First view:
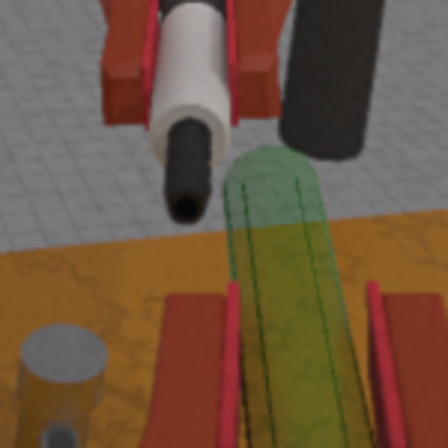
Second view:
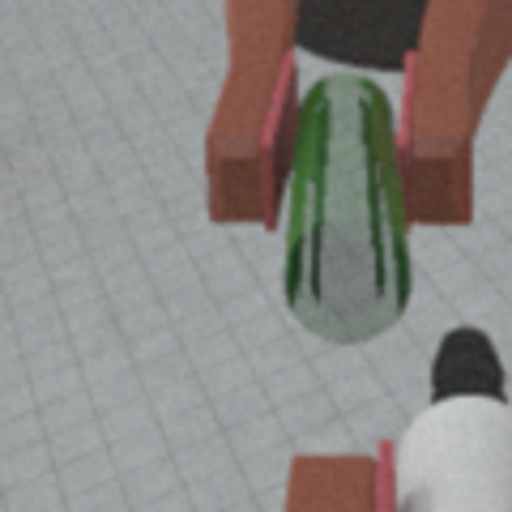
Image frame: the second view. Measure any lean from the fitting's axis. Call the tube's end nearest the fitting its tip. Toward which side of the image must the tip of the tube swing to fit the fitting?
Left
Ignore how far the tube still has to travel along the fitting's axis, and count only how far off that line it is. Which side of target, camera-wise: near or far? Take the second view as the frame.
Near.
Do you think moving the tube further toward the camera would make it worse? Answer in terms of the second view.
Yes
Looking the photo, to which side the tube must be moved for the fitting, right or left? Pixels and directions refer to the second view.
Right
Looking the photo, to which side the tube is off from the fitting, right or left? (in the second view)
Left
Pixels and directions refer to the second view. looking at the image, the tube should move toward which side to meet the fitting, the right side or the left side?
the right side
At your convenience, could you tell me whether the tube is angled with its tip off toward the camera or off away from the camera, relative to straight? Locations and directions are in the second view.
Toward
